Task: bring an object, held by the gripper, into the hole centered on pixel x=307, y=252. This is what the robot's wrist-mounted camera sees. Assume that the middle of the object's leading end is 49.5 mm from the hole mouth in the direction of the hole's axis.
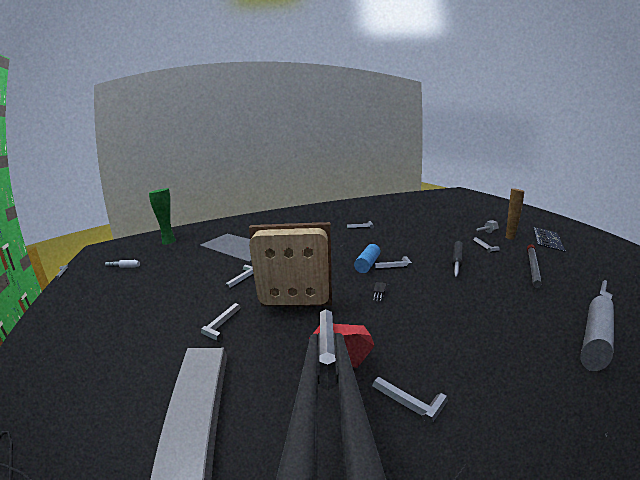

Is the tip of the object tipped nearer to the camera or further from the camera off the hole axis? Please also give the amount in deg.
3.0 deg further

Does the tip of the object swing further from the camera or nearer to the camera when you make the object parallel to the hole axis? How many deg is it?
3.0 deg nearer

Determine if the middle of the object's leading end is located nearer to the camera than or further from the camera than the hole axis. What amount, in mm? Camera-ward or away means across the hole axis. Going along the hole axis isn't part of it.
11.5 mm further

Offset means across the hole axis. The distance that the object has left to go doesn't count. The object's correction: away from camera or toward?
Toward the camera.

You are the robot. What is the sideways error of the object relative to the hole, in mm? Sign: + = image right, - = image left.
+11.8 mm

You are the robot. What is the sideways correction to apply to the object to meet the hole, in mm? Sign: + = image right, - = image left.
-11.8 mm
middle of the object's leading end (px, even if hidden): (326,314)
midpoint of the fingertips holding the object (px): (326,337)
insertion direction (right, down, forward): [0.01, -0.36, 0.93]
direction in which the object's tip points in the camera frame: [0.00, -0.31, 0.95]
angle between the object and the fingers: 0.0 deg
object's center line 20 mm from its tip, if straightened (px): (326,341)
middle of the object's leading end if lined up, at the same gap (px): (302,294)
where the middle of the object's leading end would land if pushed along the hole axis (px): (325,269)
